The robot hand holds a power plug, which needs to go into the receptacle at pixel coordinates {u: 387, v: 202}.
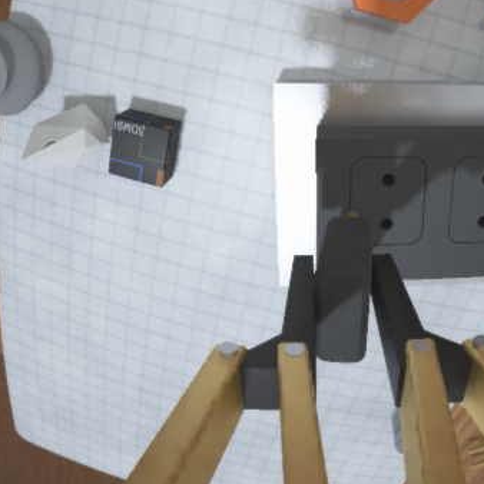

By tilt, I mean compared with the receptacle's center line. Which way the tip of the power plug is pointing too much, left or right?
It points too much to the right.
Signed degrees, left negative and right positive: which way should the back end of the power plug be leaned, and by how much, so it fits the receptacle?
+6°
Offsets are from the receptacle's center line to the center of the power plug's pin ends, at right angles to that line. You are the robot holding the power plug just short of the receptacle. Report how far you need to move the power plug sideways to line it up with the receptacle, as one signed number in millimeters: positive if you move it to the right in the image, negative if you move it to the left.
+16.7 mm
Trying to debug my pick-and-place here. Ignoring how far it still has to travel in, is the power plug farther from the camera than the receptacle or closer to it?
Farther
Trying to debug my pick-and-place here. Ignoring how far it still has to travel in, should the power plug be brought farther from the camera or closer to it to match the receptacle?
Closer
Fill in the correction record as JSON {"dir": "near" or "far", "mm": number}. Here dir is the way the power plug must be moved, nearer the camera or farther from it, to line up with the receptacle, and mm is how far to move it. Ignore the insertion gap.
{"dir": "near", "mm": 8.6}
